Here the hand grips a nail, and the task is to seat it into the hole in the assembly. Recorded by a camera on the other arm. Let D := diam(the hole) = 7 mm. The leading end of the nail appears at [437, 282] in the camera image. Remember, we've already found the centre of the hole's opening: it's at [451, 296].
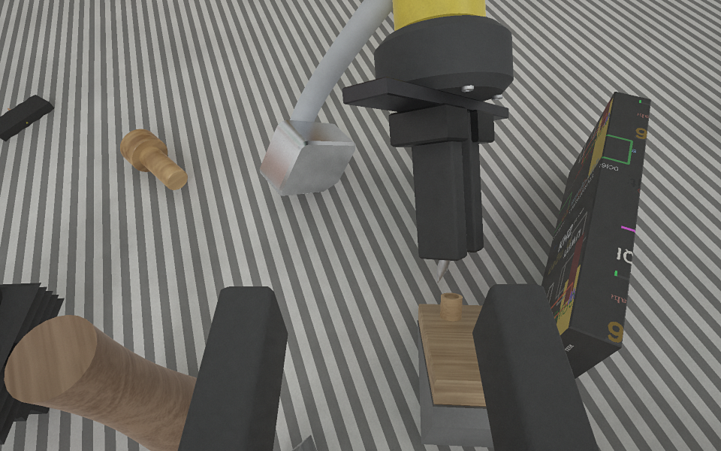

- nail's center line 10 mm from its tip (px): [443, 263]
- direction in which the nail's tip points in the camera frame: [-0.29, 0.94, 0.15]
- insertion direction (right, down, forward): [0.00, 0.98, 0.18]
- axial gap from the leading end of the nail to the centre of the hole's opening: 2.3 mm
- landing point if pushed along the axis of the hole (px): [437, 287]
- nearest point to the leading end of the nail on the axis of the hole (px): [451, 291]
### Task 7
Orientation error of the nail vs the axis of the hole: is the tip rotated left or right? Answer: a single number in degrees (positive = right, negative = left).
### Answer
-16.0
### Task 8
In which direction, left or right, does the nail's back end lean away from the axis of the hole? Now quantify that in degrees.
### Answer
16.0 degrees right
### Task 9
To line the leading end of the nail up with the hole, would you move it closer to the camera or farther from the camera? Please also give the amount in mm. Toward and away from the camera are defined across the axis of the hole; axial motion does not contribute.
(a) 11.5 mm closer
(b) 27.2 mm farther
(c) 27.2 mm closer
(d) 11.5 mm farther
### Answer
a
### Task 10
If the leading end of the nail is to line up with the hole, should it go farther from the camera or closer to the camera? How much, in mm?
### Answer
11.5 mm closer
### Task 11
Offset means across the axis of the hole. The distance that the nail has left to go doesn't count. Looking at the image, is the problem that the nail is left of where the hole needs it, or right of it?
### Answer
It's left of it.
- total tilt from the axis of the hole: 16.6 degrees
